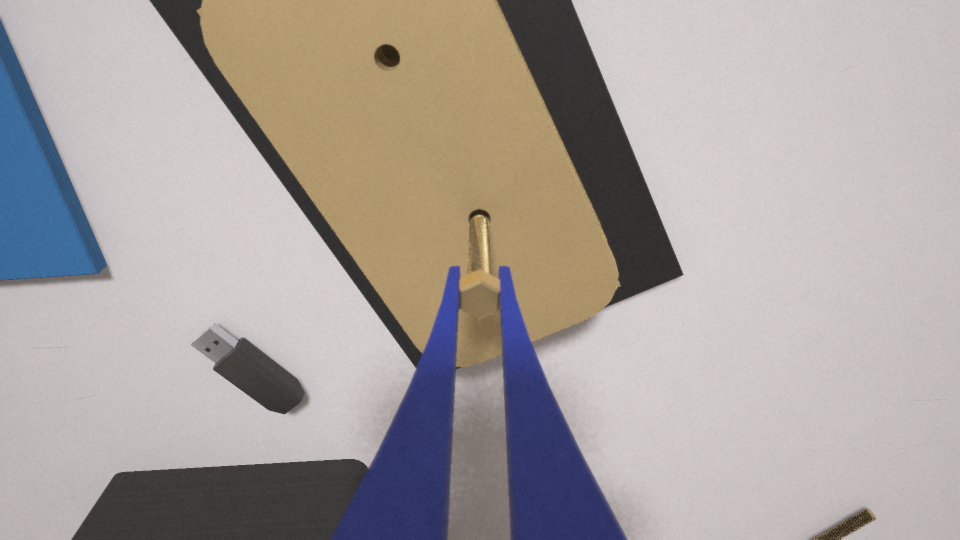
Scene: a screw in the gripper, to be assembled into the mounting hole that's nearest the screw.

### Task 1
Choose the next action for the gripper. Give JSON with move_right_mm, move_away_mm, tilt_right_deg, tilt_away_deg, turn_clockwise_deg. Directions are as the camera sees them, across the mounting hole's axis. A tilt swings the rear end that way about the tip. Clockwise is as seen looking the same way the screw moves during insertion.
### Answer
{"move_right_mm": 0.0, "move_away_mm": 0.0, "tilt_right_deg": 0, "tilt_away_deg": 0, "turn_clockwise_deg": 0}
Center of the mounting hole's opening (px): [479, 219]
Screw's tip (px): [479, 224]
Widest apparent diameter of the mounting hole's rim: 23 px
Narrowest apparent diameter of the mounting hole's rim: 21 px
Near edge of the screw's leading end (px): [479, 214]
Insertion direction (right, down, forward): [0.00, -0.49, 0.87]
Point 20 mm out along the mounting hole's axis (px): [479, 251]
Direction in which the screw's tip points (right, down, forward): [0.00, -0.49, 0.87]
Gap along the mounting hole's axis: 3.1 mm
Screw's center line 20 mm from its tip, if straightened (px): [479, 257]
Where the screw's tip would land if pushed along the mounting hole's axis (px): [479, 219]
